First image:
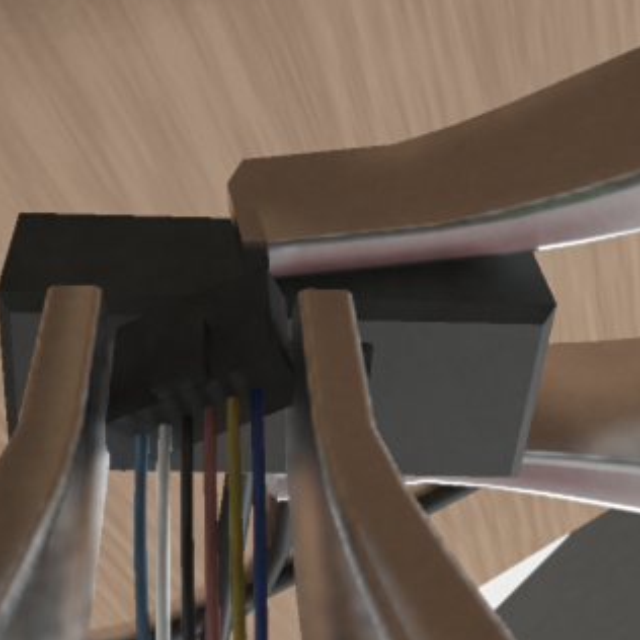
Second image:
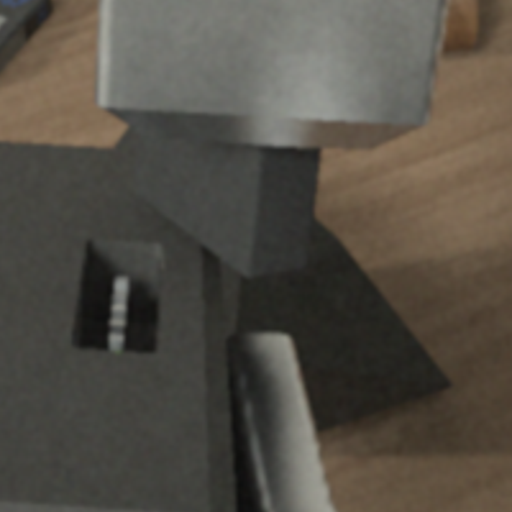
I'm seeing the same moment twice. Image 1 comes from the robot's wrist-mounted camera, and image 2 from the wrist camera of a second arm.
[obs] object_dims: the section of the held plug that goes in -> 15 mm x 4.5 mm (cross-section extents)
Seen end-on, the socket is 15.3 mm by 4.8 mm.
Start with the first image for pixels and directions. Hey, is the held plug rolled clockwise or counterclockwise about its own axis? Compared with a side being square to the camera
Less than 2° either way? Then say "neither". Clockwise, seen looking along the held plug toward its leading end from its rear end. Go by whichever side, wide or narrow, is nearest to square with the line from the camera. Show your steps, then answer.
Across its leading end, its midline runs from (126,344) to (276,282)
Square to the camera, that would run from (116,312) to (284,314)
So it's rolled about 28° counterclockwise
Final answer: Counterclockwise
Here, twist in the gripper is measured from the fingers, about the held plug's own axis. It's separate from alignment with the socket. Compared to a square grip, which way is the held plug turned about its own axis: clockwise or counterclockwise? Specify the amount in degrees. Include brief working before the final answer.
Across its leading end, its midline runs from (126,344) to (276,282)
Square in the fingers, that would run from (116,312) to (284,315)
So it's rolled about 28° counterclockwise
Final answer: 28° counterclockwise
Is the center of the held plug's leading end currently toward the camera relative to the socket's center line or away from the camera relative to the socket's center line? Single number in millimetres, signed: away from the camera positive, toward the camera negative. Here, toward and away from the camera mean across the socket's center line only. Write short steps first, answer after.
The first image: leading end at (200,313), socket at (289,362)
The second image: leading end at (216,230), socket at (119,291)
Let g be the gap along the axis, d the offset away from the first image's camera, and s the offset to the right in the first image
s ≈ -7.9 mm
In the first image it looks -5.0 mm out along the axis: 0.6 g + 0.8 d + 0.05 s = -5.0
In the second image it looks 4.2 mm out along the axis: 0.91 g - 0.03 d - 0.42 s = 4.2
Solving: g = 0.8 mm, d = -6.3 mm
Final answer: -6.3
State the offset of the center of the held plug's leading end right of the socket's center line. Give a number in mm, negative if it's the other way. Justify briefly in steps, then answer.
Leading end at (200,313), socket at (289,362)
Gap along the axis ≈ 0.8 mm
Pushed straight in, it lands at (200,308)
Its miss has a component of 86.4 px left
Scale that way ≈ 10.93 px/mm
Offset = 86.4 / 10.93 = 7.9 mm
Final answer: -7.9
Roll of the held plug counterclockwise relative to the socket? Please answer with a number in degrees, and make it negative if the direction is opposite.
28
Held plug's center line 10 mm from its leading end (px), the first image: (199,382)
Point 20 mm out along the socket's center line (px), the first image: (304,515)
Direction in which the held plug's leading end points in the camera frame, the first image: [-0.02, -0.52, 0.85]
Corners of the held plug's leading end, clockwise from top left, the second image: (131,193), (190,186), (310,271), (245,281)
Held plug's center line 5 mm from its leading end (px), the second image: (222,155)
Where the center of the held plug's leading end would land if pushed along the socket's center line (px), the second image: (215,242)
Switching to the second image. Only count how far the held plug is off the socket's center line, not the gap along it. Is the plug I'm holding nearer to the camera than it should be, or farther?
It's farther than it should be.
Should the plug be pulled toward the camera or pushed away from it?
pulled
